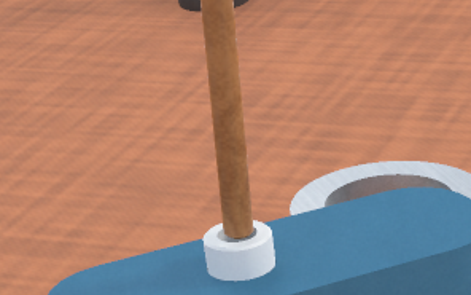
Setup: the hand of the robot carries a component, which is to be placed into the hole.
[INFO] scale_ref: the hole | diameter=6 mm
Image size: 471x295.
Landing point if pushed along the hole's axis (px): (239, 235)
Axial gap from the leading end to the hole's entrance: 0.2 mm
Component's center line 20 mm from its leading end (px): (226, 106)
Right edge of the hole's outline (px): (257, 230)
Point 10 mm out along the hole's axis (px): (228, 171)
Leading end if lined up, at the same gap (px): (237, 232)
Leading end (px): (238, 233)
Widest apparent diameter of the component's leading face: 23 px
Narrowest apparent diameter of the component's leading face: 10 px
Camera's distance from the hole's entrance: 22.8 cm
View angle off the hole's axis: 64.9 degrees
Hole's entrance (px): (237, 233)

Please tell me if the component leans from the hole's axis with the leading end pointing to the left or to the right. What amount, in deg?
2.0 degrees left

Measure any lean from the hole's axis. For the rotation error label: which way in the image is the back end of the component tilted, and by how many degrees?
Right, 2.0°
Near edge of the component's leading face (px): (239, 238)
